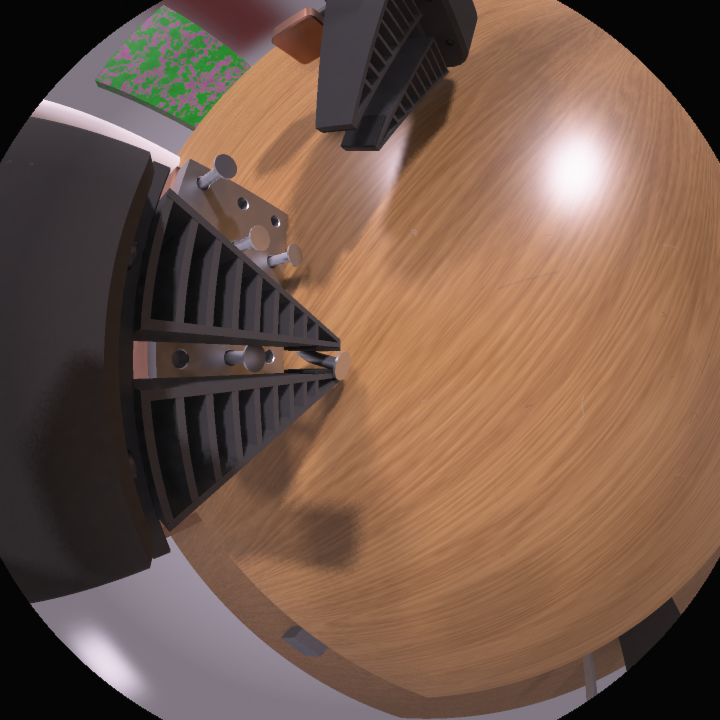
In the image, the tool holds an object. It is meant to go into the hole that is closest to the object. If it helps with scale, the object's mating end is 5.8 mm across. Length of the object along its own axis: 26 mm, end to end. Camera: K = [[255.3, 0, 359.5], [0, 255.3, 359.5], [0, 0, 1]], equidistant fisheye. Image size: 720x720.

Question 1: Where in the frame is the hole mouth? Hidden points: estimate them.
(269, 356)

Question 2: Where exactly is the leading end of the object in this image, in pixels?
(296, 352)

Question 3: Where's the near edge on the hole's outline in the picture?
(264, 356)

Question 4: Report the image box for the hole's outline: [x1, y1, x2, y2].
[264, 350, 273, 363]

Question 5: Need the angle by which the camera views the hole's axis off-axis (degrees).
46°

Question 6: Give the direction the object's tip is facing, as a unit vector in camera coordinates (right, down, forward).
[-0.88, -0.23, 0.41]

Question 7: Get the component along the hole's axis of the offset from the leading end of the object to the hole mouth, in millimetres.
23 mm

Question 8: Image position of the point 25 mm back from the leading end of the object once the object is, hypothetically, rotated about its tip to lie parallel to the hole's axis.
(342, 351)

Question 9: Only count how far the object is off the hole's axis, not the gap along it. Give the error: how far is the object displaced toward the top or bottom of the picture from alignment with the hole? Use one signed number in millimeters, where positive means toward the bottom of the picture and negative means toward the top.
-2 mm

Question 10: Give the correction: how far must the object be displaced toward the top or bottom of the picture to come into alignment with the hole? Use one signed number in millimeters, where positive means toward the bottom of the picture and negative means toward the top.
+2 mm

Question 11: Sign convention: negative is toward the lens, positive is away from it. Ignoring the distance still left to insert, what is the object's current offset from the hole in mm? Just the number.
-5

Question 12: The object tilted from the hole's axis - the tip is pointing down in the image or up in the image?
Up

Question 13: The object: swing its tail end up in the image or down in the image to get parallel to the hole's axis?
Up

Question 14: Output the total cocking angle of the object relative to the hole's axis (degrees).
13°
